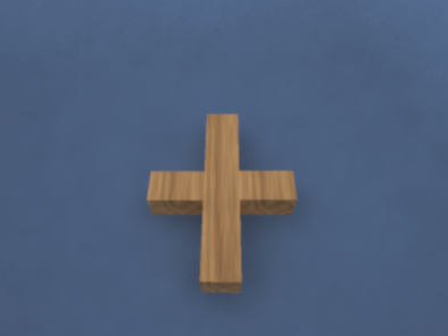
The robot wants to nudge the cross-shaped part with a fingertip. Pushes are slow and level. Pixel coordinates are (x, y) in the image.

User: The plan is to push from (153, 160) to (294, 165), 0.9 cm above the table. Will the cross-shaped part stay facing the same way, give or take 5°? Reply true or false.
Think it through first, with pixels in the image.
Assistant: In the image, it goes mostly right.
The center of mass is at (221, 193).
The push's line passes above the center of mass.
Pushing right, above the center of mass, turns it clockwise.
Answer: false
